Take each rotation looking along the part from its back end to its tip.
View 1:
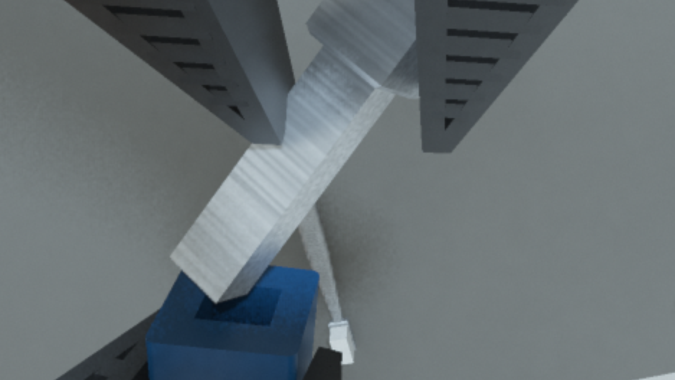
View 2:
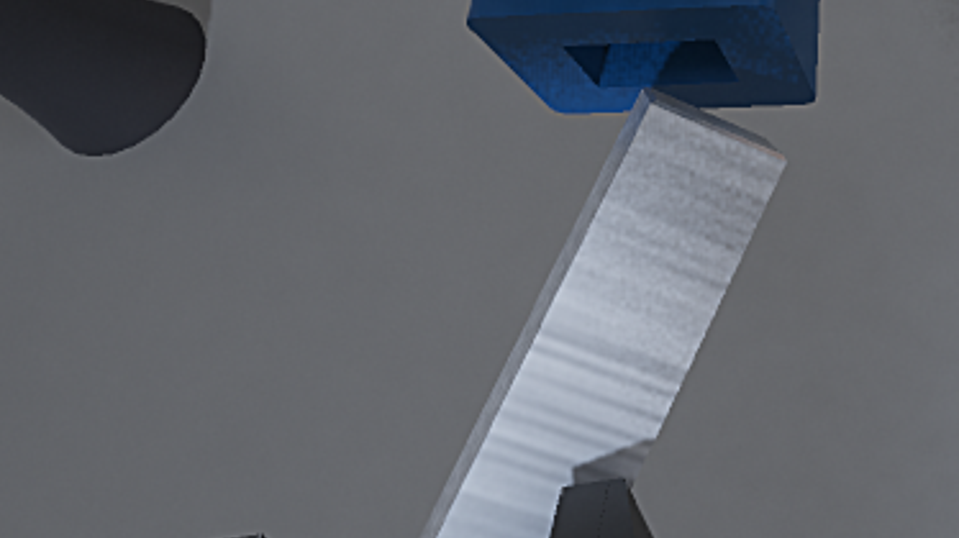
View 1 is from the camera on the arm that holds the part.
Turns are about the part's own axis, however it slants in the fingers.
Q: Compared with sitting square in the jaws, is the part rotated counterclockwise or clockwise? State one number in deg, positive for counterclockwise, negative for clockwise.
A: -22
